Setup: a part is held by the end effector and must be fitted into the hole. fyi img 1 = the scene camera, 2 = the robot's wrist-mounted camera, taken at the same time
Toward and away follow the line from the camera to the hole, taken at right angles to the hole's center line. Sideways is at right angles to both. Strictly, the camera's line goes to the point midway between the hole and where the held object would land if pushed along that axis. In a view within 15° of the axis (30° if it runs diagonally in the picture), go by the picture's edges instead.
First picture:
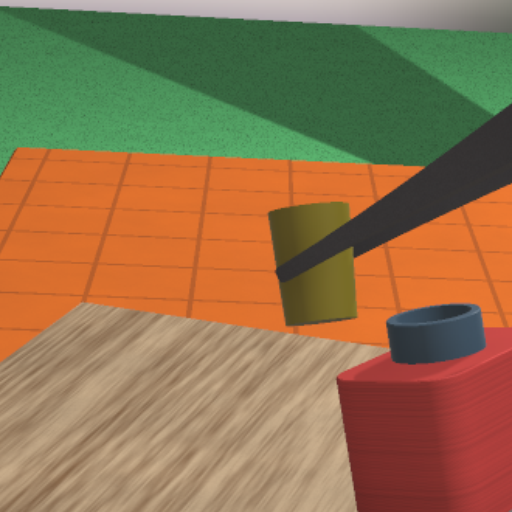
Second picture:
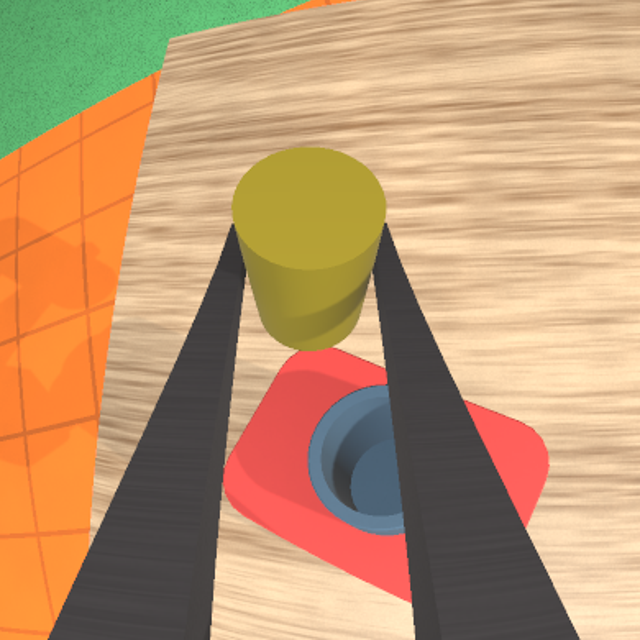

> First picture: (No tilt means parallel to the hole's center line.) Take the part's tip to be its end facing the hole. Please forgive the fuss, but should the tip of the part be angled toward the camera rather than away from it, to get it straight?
No

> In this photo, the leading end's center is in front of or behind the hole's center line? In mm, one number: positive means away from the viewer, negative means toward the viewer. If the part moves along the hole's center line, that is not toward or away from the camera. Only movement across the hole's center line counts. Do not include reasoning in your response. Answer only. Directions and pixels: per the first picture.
-9

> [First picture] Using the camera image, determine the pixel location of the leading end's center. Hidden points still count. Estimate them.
(321, 321)

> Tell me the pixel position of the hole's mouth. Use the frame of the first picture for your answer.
(433, 314)

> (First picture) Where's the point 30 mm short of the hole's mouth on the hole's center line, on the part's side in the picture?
(419, 225)

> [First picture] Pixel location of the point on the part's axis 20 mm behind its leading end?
(314, 260)

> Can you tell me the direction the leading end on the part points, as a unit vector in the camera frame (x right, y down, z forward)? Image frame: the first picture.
[0.12, 0.98, -0.14]

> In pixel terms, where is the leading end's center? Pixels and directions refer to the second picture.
(309, 303)

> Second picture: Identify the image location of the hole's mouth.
(382, 455)

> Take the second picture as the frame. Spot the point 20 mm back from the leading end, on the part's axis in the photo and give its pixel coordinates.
(309, 256)

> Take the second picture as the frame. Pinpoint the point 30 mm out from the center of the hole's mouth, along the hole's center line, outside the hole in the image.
(359, 415)

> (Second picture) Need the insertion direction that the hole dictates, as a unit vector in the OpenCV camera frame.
[0.22, 0.54, 0.81]

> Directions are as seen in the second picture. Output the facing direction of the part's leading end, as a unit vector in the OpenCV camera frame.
[-0.01, 0.55, 0.83]

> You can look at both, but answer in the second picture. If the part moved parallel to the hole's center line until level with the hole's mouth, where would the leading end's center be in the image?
(314, 313)

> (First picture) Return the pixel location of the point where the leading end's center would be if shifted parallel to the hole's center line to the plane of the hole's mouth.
(324, 336)
